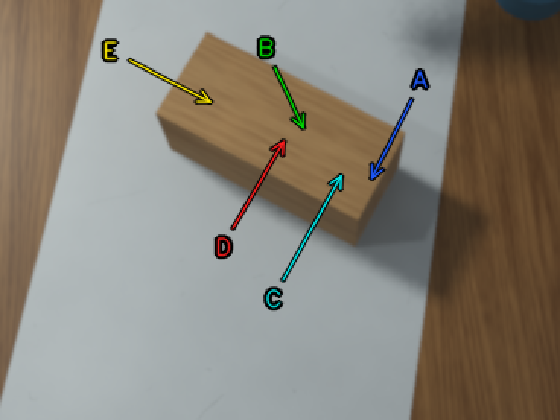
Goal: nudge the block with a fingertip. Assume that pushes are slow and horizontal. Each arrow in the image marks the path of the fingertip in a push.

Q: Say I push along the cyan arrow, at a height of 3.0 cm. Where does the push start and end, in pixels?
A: From (283, 280) to (341, 175)

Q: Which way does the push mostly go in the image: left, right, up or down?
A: up

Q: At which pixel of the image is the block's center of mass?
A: (282, 141)

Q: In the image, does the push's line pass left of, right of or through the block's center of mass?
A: Right of it

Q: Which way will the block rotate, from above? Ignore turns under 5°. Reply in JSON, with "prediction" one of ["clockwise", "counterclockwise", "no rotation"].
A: {"prediction": "counterclockwise"}
